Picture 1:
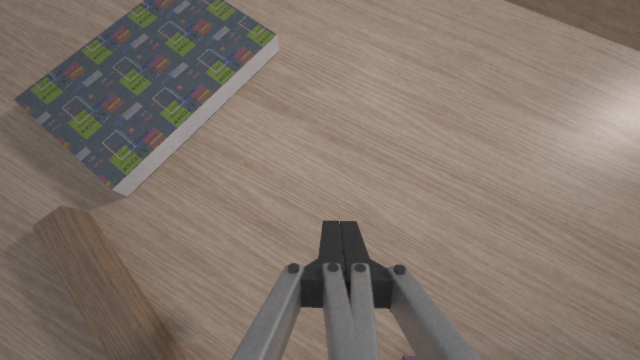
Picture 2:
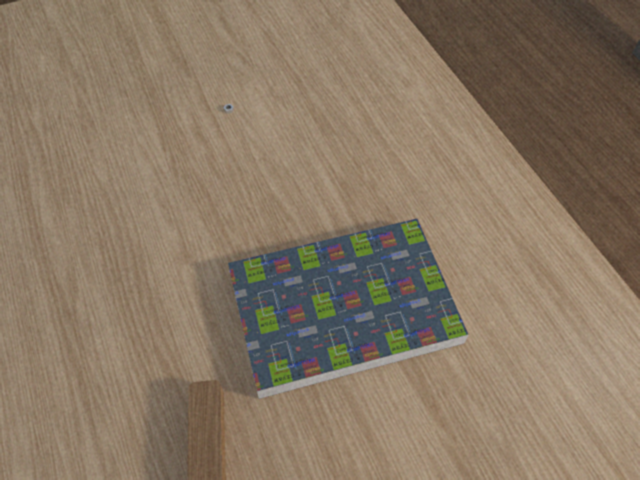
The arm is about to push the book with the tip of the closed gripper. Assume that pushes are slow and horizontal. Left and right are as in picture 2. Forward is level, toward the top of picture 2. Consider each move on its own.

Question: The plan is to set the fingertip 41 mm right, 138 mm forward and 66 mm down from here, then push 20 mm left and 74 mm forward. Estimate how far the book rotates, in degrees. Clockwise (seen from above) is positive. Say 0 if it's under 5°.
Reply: -21

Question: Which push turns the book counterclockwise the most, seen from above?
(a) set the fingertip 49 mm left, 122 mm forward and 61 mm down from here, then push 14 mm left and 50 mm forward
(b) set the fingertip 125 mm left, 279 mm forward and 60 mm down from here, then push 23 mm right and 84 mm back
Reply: (b)

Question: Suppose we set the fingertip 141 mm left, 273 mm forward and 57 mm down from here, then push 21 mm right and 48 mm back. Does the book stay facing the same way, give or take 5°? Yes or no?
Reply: No

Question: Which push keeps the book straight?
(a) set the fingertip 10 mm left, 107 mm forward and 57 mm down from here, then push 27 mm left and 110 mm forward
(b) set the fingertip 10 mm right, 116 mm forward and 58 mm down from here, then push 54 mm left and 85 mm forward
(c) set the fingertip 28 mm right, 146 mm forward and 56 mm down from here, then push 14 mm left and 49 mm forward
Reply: (a)

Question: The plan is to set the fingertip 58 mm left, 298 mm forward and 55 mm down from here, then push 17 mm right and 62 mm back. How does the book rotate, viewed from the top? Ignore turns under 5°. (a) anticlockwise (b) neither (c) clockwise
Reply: b

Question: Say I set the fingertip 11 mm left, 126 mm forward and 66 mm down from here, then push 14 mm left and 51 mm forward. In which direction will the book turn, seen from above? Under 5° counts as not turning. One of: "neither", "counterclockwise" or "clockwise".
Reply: neither

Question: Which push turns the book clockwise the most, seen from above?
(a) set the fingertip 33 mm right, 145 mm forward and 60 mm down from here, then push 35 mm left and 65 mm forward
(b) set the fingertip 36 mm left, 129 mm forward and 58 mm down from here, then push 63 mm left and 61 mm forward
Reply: (b)
